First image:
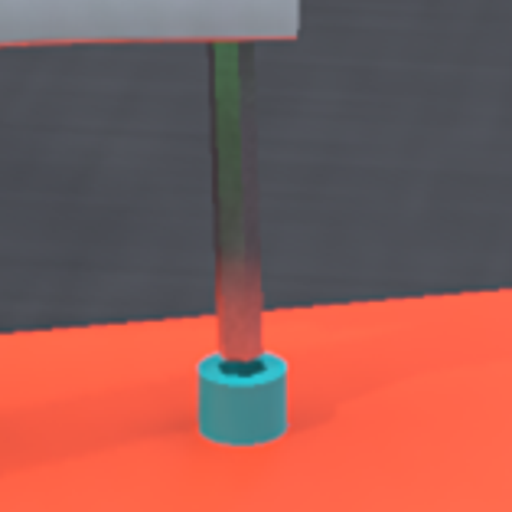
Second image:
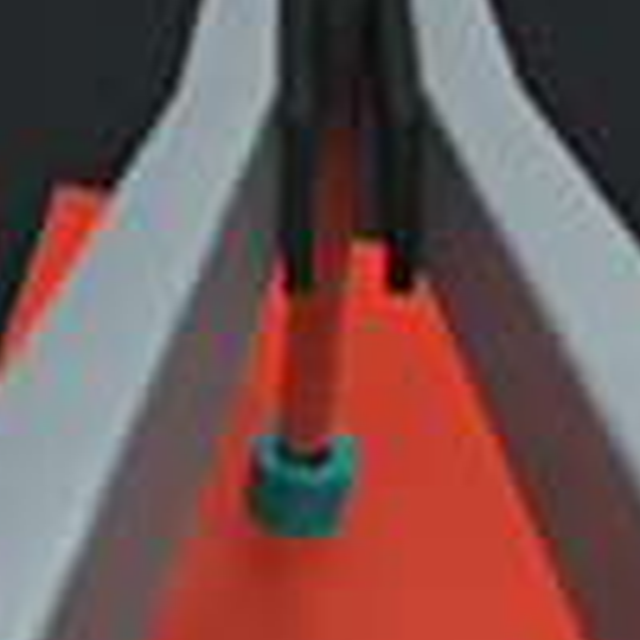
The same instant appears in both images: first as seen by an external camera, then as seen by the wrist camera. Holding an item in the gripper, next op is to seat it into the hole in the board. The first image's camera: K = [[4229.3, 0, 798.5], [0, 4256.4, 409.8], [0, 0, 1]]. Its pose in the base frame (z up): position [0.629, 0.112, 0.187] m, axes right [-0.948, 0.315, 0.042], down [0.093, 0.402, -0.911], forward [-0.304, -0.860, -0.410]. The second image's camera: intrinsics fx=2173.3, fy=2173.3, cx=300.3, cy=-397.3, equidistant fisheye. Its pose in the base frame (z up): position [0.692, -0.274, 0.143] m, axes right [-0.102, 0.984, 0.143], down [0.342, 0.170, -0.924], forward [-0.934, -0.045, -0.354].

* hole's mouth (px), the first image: (242,367)
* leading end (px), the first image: (240,355)
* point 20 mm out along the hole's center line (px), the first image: (239,179)
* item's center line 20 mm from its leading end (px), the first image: (234,162)
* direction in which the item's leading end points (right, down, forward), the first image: [-0.02, 0.94, 0.35]
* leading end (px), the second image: (302,439)
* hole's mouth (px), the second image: (303,449)
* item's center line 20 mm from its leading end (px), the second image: (320,257)
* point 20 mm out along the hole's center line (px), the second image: (339,270)
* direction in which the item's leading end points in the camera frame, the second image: [-0.07, 0.93, 0.35]
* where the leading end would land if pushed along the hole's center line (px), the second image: (300,449)
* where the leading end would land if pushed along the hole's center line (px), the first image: (240,366)
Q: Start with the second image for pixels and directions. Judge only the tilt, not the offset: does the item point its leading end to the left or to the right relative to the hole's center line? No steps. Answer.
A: right
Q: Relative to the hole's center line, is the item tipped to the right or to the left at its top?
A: left
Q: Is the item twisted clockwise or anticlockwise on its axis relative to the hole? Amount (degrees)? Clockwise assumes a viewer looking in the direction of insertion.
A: Unclear from this view: probably between 1° anticlockwise and 29° anticlockwise. I'd look again from closer, or from another side.
